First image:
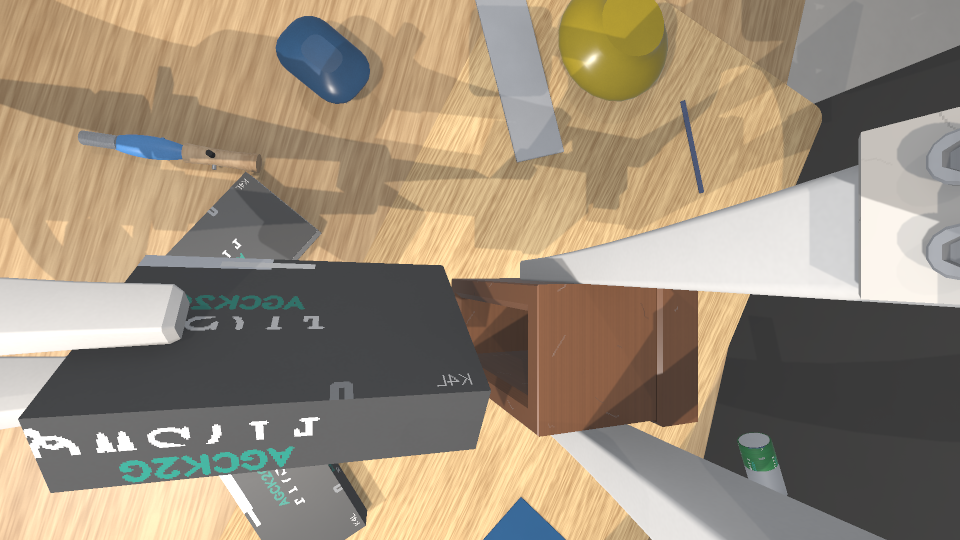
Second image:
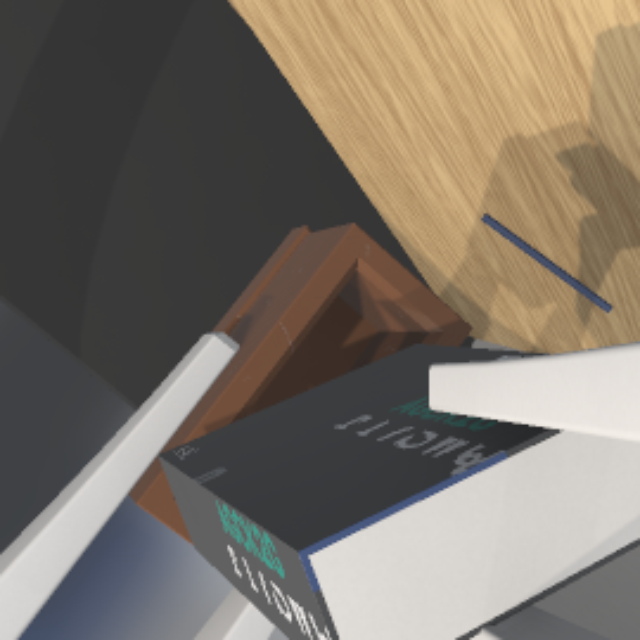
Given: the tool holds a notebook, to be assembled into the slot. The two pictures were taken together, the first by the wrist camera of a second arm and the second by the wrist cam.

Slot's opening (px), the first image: [483, 337]
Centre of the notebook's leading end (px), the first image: [456, 343]
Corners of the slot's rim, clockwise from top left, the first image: [456, 297], [524, 311], [524, 398], [456, 355]
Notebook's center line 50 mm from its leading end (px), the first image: [274, 347]
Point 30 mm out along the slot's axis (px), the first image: [389, 343]
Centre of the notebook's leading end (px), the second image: [309, 442]
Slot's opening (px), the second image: [314, 411]
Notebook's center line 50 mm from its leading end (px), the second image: [411, 479]
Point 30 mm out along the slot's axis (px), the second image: [360, 425]
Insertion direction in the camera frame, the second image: [-0.33, -0.04, 0.94]
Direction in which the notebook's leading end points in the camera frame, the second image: [-0.37, -0.04, 0.93]
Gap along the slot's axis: 11.0 mm
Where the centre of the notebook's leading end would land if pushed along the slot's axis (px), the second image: [294, 436]
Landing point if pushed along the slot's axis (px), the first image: [491, 341]
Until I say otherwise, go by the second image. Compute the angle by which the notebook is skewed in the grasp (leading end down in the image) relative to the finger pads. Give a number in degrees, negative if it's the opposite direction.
-2
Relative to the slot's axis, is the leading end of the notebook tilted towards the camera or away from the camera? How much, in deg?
Towards, 2°
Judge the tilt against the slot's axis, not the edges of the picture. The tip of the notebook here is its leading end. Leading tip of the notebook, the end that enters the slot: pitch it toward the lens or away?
Away
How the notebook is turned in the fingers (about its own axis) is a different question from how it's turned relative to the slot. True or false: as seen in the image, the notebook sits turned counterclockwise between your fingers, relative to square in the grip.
True
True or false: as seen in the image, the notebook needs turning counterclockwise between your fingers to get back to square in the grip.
False
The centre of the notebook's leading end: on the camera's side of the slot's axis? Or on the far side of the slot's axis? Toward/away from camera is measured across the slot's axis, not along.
Camera's side
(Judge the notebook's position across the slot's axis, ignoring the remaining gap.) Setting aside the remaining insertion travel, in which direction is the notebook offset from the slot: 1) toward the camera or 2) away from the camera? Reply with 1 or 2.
1
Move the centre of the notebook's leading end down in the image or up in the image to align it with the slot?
Up
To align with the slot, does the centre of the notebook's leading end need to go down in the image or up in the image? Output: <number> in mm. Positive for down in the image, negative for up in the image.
-6.4
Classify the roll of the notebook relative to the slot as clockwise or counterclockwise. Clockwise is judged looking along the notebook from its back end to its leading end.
Clockwise
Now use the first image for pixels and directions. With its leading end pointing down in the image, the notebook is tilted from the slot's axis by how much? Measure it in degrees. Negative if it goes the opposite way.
2
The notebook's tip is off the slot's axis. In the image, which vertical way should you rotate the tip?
Up
